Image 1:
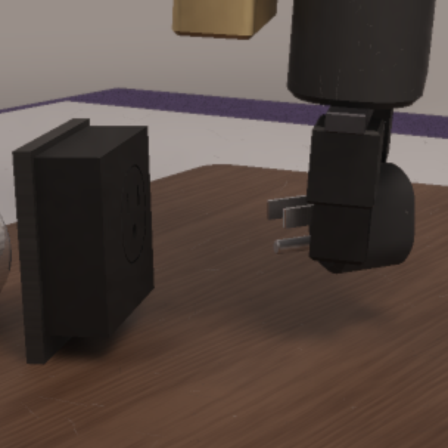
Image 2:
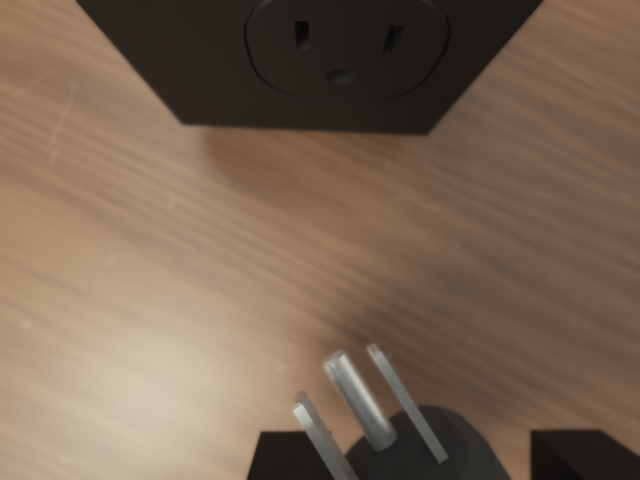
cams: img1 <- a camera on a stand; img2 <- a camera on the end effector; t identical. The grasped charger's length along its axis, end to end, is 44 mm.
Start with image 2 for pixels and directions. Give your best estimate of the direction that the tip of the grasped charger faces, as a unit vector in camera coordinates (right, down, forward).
[-0.54, -0.84, 0.07]
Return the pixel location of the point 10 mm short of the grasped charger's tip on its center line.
(368, 420)
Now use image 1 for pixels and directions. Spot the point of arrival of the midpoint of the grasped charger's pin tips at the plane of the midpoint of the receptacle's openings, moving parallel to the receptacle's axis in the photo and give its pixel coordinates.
(134, 227)
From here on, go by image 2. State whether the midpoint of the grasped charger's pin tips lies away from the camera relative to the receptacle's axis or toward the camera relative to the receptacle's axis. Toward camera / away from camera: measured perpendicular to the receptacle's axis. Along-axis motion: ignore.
Away
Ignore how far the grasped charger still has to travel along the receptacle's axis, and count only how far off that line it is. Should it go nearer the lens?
Yes
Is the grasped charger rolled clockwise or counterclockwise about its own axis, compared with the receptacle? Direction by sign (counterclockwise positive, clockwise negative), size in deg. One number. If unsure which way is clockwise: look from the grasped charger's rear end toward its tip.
1
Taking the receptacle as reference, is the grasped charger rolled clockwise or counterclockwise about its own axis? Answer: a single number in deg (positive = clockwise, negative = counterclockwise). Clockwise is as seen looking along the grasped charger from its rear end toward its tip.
-1
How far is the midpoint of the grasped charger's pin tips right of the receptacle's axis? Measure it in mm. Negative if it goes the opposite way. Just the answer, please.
-0.2
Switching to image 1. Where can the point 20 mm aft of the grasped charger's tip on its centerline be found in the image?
(331, 222)
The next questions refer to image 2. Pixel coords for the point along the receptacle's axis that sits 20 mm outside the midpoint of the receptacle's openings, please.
(340, 185)
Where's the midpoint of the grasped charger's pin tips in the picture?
(333, 364)
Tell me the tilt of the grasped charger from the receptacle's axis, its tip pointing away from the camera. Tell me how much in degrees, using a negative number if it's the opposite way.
-2
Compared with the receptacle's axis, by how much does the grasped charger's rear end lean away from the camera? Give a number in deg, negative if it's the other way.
2
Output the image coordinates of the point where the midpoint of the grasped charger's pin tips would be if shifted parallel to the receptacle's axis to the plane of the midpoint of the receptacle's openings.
(342, 72)
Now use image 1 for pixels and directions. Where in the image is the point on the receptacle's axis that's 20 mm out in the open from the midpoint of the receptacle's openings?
(192, 215)
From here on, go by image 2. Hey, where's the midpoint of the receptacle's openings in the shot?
(344, 58)
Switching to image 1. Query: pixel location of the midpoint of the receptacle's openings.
(133, 214)
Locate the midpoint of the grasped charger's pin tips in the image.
(275, 229)
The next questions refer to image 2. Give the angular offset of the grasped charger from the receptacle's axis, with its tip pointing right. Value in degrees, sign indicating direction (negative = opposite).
-34
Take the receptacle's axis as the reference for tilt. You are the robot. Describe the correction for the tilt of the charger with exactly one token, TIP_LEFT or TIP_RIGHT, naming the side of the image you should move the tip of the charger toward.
TIP_RIGHT
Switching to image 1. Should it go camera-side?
Yes.
